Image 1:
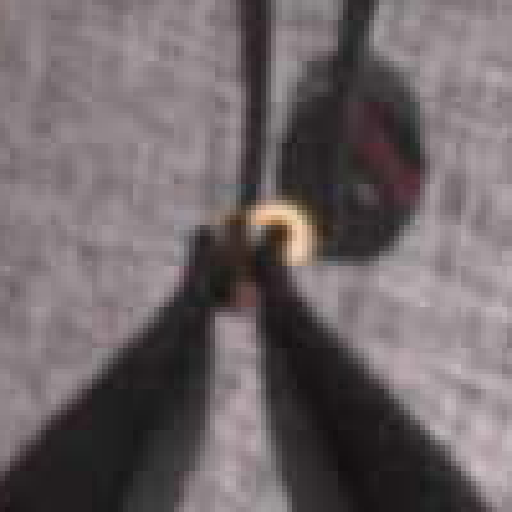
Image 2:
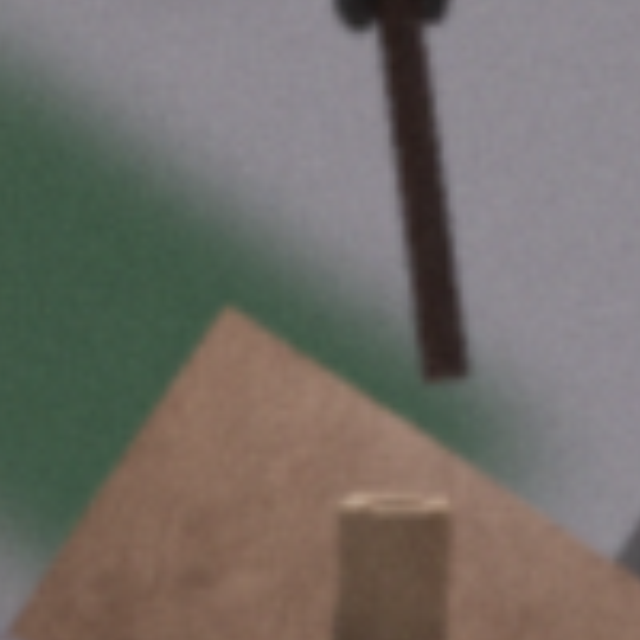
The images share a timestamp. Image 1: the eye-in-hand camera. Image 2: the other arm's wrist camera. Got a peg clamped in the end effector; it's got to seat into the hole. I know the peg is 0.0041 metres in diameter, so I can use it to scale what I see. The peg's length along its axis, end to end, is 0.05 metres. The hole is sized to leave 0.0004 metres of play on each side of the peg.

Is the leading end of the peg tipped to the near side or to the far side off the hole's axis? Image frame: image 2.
near side
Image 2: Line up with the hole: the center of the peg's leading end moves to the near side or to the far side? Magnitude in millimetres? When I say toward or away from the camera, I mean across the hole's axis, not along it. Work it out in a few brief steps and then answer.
Leading end at (446,380), hole at (394,501)
Gap along the axis ≈ 10.4 mm
Pushed straight in, it lands at (443,504)
Its miss has a component of 1.5 px to the near side
Scale that way ≈ 1.39 px/mm
Offset = 1.5 / 1.39 = 1.1 mm
So: far side, 1.1 mm
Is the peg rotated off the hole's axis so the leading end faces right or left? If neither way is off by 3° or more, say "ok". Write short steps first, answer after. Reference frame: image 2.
Leading end at (446,380)
30 mm back along its center line: (401,34)
If it were straight, that would be at (453,22)
The difference has a component of 51.9 px left
At about 11.89 px/mm, that's 51.9 / 11.89 = 4.4 mm
Its tail end leans asin(4.4 / 30) = 8° that way, so its leading end points right
So: right
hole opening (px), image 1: (275,234)
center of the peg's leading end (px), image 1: (238,225)
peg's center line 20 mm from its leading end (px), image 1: (238,248)
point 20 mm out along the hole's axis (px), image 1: (258,239)
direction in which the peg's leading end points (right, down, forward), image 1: [-0.01, -0.03, 1.00]
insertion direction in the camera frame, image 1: [0.12, 0.08, 0.99]
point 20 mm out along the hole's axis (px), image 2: (399,263)
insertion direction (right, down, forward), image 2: [-0.02, 0.99, 0.12]
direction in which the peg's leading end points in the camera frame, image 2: [0.12, 0.99, 0.02]
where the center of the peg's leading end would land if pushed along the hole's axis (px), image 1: (248,223)
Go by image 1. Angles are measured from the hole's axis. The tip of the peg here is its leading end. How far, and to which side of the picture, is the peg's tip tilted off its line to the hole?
8° to the left
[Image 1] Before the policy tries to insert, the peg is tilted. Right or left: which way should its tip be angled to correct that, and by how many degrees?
Right, 8 degrees
